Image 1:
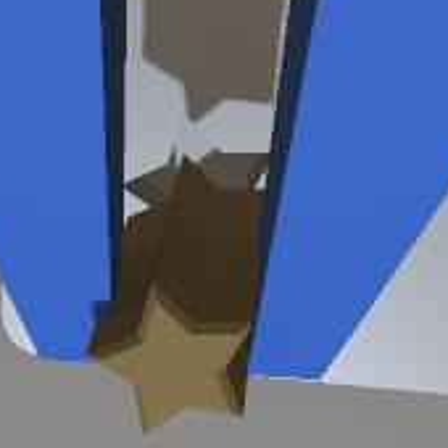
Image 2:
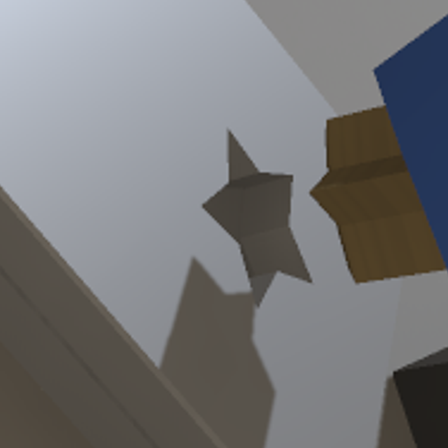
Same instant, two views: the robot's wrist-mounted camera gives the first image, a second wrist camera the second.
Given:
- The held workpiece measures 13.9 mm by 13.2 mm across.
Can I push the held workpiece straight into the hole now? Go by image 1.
Not yet. Swing the held workpiece's back end 3° to the right, pivoting on its leading end. Move the held workpiece 1.2 mm away from the viewer. Then slide it straight in.

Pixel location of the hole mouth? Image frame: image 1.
(202, 193)

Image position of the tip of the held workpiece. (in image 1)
(202, 221)

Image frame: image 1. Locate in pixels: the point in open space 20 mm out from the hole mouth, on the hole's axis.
(197, 277)

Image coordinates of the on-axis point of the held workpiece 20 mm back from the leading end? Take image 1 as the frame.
(185, 311)

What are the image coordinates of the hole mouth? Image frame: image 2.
(259, 218)

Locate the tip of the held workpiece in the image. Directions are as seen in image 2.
(347, 203)

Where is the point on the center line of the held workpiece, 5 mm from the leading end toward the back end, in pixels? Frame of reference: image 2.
(398, 193)

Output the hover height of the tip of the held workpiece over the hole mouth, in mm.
10.1

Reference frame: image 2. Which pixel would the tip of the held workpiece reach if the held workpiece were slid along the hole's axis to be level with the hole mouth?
(255, 228)

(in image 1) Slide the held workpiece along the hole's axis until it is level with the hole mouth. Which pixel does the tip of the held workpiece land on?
(204, 182)

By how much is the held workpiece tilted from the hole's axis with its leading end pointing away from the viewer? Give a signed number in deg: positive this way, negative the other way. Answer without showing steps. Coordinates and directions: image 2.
-1
